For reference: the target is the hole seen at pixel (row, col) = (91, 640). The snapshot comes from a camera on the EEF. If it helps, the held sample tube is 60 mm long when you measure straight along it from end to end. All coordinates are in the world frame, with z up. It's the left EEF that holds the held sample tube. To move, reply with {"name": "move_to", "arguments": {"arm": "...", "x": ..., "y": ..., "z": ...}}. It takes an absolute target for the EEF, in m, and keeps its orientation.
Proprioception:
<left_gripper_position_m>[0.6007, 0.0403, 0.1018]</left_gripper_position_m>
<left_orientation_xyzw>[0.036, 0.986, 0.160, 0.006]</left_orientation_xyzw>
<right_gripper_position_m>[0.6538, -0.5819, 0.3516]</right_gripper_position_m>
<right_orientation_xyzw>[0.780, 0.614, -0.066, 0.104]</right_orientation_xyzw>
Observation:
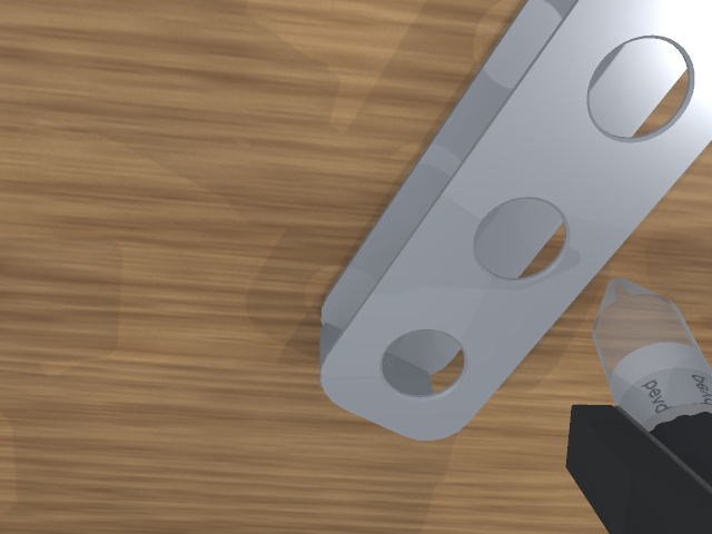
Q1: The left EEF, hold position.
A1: {"name": "move_to", "arguments": {"arm": "left", "x": 0.6007, "y": 0.0403, "z": 0.1018}}
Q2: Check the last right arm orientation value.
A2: [0.780, 0.614, -0.066, 0.104]
